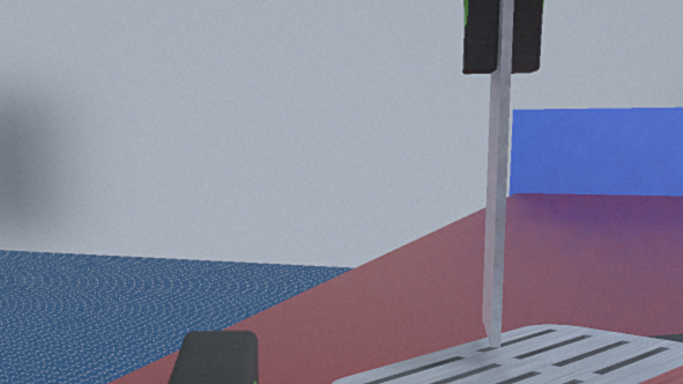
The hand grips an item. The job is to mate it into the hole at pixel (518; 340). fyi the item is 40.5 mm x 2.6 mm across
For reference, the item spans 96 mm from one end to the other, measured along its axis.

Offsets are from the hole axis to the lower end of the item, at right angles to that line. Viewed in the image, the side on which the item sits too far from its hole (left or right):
Left
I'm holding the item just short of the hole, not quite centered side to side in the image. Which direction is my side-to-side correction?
Rightward.
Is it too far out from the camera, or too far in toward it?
Too far in toward the camera, 11 mm.
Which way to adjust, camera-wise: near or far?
Far.
